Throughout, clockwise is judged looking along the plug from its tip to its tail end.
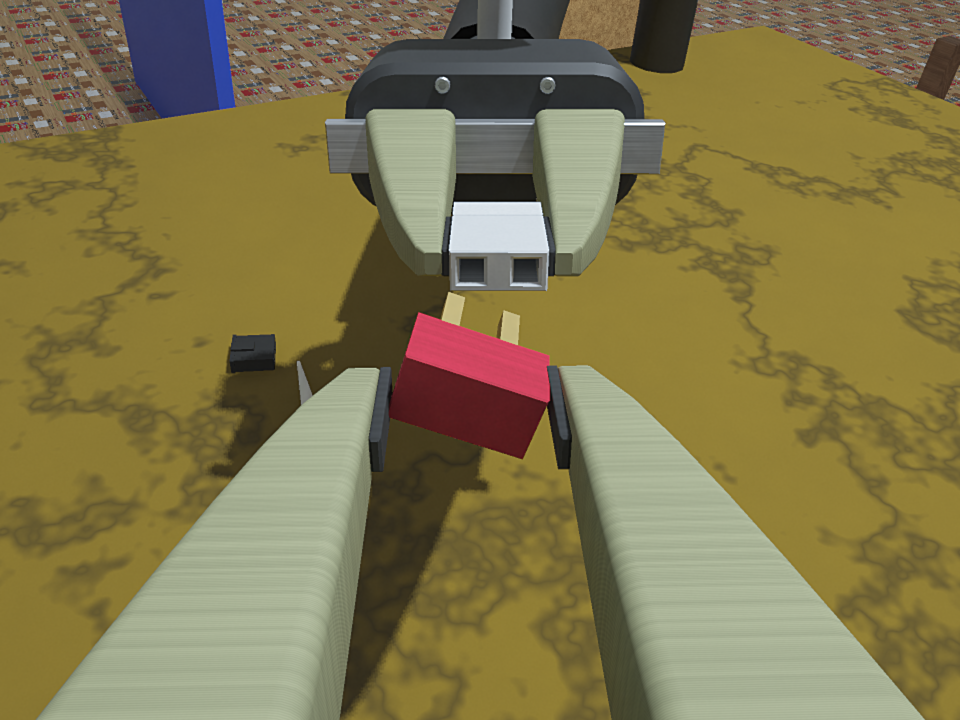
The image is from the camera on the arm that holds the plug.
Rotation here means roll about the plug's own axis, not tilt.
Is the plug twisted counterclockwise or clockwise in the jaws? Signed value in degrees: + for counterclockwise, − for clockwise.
18.4

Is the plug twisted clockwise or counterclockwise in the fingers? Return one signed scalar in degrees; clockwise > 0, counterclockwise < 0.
-18.4
